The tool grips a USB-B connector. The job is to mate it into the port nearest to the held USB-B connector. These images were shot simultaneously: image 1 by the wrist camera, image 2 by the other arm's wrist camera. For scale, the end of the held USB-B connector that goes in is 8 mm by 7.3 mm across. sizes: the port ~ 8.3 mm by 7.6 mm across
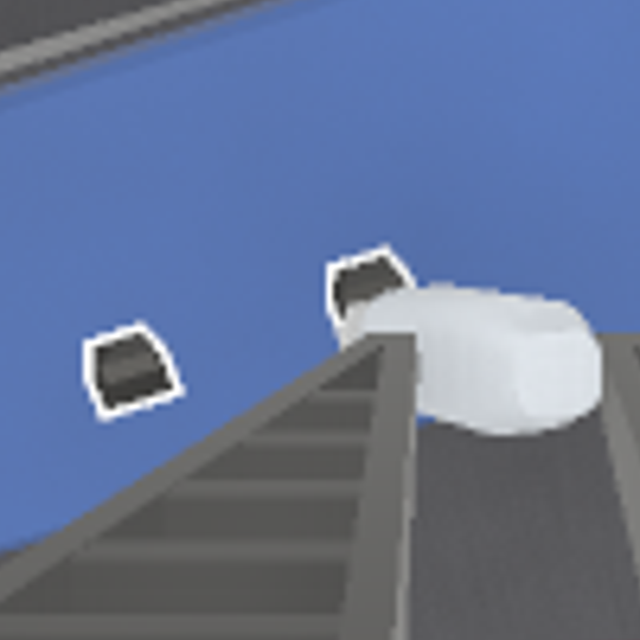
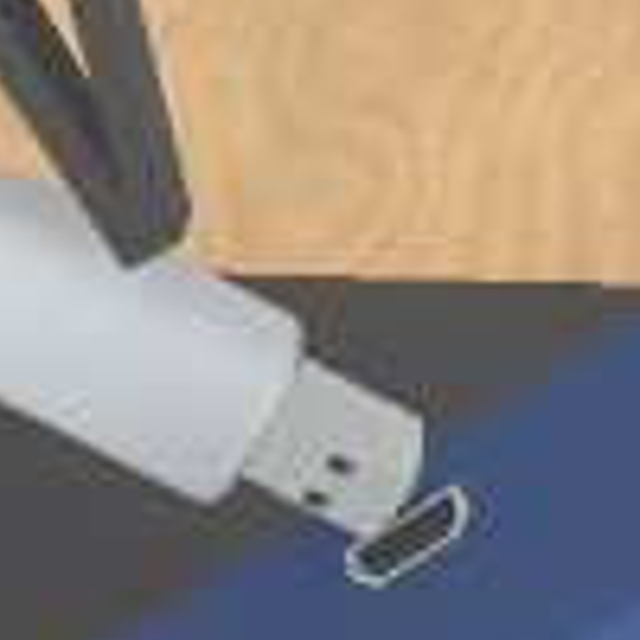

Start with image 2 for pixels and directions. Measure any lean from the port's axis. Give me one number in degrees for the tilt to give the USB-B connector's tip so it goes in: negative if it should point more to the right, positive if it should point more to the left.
+29°
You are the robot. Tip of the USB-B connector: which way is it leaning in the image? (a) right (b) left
a
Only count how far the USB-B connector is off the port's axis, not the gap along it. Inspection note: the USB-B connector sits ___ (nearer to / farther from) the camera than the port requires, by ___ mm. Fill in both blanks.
Farther from, 4 mm
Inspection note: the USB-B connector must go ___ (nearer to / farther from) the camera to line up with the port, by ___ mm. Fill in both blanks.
Nearer to, 4 mm
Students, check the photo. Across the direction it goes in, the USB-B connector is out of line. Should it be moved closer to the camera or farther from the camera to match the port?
Closer
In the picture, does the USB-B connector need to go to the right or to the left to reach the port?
It needs to go to the left.
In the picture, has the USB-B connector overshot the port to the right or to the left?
It has overshot to the right.
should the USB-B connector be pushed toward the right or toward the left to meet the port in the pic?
toward the left
